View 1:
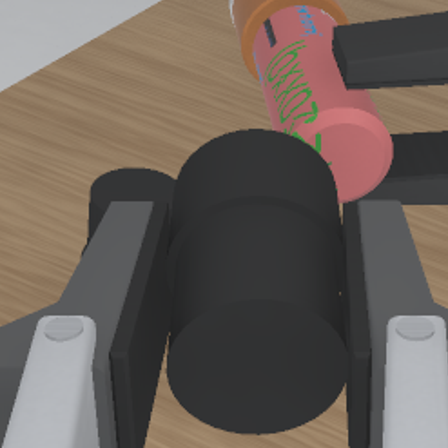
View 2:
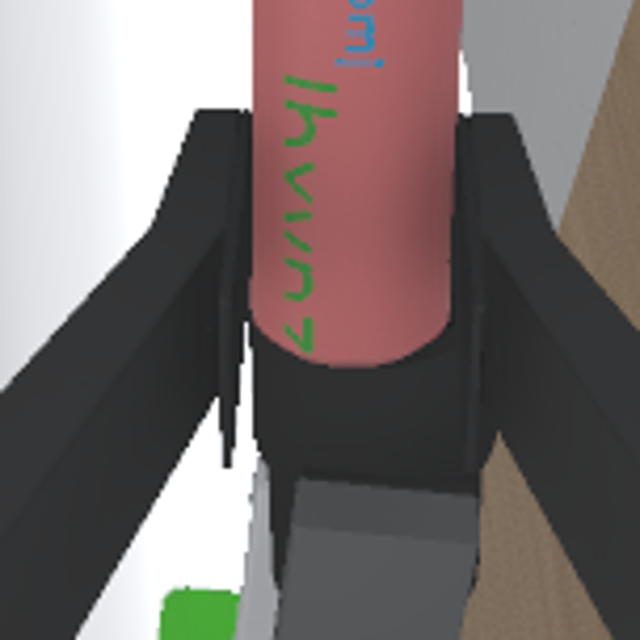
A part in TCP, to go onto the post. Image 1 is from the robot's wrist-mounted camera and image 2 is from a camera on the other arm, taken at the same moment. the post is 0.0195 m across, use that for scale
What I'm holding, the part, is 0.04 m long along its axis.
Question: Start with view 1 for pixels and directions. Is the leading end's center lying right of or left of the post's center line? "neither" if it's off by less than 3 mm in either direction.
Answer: left
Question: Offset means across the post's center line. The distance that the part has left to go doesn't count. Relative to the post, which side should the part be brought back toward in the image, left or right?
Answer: Right
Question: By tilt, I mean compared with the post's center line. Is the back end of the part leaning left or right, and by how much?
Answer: Left, 6°
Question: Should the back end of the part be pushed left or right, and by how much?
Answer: Right, 6°
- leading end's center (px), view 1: (255, 197)
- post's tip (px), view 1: (340, 162)
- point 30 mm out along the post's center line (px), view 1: (378, 267)
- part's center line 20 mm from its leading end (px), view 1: (256, 273)
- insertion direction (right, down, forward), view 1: [-0.16, -0.47, 0.87]
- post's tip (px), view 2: (350, 324)
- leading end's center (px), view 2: (374, 288)
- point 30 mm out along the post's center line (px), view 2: (345, 567)
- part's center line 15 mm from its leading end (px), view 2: (374, 396)
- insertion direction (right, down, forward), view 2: [0.02, -0.91, -0.42]
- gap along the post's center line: 4.8 mm
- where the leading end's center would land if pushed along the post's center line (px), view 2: (375, 249)
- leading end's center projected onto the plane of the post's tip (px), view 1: (252, 182)
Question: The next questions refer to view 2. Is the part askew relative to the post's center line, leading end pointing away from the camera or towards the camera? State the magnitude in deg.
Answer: 6° towards
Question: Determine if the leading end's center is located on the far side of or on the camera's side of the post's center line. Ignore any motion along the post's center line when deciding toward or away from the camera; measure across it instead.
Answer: far side
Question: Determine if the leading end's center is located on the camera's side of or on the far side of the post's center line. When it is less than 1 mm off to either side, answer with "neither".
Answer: far side
